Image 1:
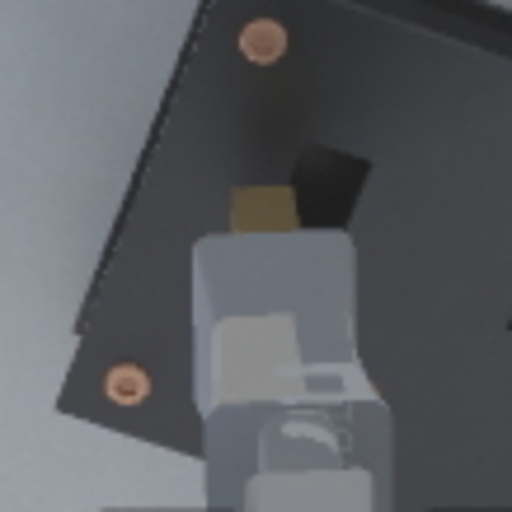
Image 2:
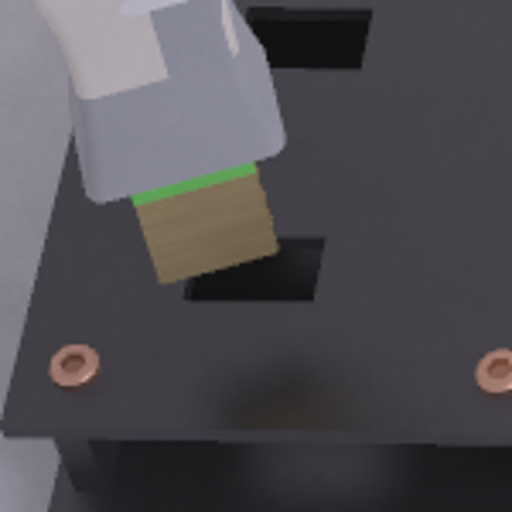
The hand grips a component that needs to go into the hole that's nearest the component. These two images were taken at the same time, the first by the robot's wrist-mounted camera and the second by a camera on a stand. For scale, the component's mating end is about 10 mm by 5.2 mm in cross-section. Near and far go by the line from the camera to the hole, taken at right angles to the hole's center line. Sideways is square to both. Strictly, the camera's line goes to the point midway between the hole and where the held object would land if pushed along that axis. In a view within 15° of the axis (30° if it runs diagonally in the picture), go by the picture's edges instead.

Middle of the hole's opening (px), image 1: (318, 204)
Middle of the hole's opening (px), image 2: (254, 269)
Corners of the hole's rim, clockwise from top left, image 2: (196, 235), (326, 237), (313, 302), (182, 301)
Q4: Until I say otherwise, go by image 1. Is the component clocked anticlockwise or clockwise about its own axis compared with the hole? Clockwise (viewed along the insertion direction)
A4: Anticlockwise
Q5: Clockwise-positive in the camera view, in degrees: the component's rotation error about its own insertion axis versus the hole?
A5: -21°
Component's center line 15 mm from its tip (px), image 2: (179, 131)
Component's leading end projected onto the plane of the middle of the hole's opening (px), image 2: (243, 321)
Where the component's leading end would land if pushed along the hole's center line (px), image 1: (265, 185)
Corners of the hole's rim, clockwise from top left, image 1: (306, 138), (374, 162), (330, 268), (263, 245)
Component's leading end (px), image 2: (215, 246)
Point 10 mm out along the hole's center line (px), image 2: (230, 203)
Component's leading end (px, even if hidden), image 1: (262, 236)
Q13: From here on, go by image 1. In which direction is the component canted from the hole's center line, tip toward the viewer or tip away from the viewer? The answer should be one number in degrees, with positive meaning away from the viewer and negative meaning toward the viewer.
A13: -2
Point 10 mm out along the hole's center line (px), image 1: (318, 249)
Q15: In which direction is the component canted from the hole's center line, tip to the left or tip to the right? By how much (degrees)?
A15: Left, 5 degrees
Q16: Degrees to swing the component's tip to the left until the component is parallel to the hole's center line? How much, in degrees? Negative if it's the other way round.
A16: -5
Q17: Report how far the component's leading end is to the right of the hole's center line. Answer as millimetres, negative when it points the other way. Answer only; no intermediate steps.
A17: -5.0
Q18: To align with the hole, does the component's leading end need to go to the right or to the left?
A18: Right
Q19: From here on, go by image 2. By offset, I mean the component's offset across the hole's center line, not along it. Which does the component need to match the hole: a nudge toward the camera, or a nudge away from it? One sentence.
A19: It needs a nudge away from the camera.
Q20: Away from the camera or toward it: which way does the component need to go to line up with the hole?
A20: away
